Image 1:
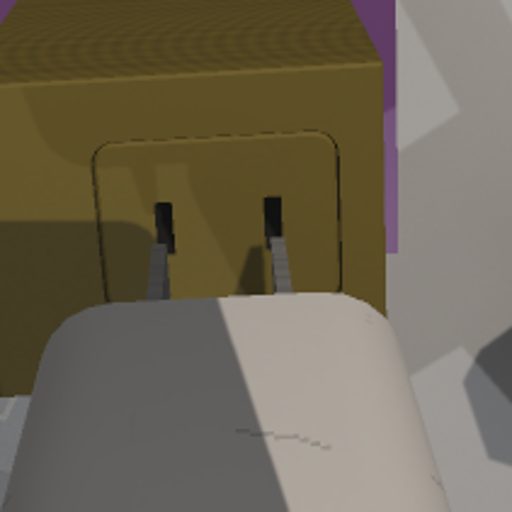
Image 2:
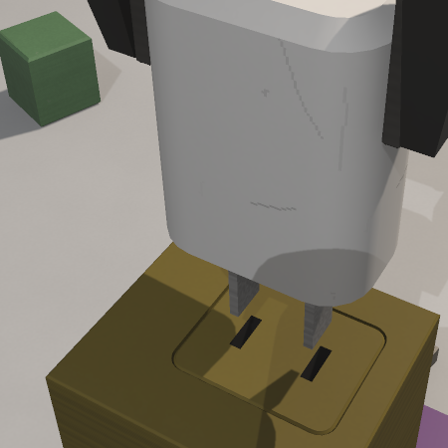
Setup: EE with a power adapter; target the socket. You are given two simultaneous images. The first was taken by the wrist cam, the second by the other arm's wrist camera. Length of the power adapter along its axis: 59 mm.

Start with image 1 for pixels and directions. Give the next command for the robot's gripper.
It's lined up and straight, so guide it straight in.

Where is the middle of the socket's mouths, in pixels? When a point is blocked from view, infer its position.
(218, 226)

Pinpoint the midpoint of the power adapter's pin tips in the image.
(220, 264)

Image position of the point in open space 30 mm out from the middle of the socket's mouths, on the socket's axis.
(223, 441)

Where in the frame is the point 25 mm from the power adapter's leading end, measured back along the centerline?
(224, 463)

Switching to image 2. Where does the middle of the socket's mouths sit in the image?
(280, 347)

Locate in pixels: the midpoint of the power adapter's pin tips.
(280, 318)

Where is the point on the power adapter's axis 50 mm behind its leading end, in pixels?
(284, 34)

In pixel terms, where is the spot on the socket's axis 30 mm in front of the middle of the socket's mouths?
(282, 205)

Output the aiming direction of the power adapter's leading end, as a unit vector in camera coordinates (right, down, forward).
[-0.02, 0.78, 0.63]

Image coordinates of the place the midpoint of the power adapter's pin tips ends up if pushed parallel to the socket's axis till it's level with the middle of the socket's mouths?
(280, 348)

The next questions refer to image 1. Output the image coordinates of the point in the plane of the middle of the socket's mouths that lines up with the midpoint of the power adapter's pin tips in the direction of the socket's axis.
(219, 227)
